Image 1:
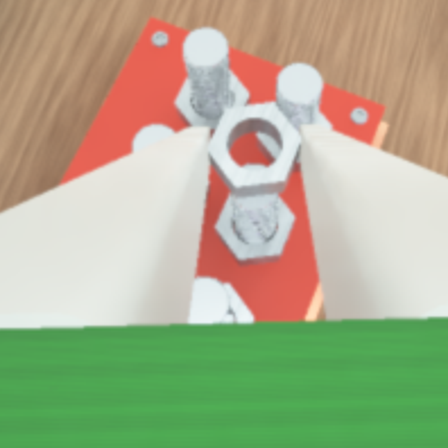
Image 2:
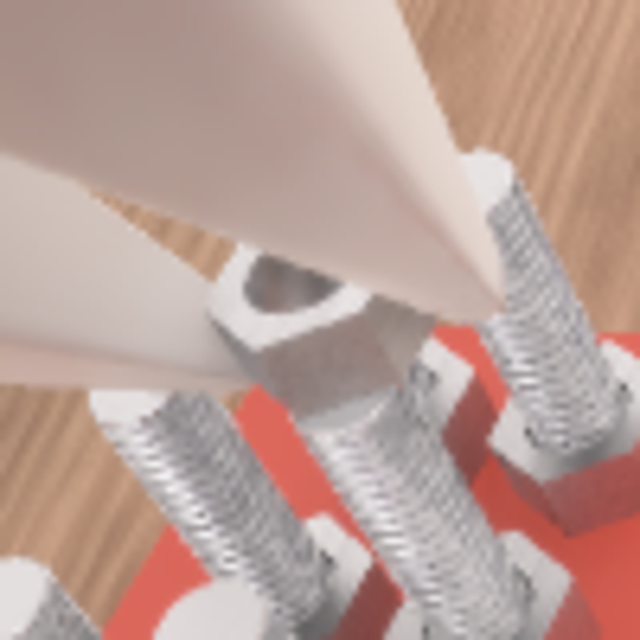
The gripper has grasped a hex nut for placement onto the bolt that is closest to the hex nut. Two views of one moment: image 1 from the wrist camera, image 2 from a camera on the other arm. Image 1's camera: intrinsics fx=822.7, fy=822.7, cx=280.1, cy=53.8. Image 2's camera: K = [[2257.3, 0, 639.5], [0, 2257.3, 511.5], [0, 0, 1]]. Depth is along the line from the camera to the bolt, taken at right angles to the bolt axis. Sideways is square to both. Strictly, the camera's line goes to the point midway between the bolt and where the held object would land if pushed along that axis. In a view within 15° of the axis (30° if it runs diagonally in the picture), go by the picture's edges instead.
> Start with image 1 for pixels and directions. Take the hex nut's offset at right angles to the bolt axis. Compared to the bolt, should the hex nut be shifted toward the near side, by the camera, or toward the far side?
Toward the near side, 5.9 mm.
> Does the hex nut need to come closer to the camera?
Yes.
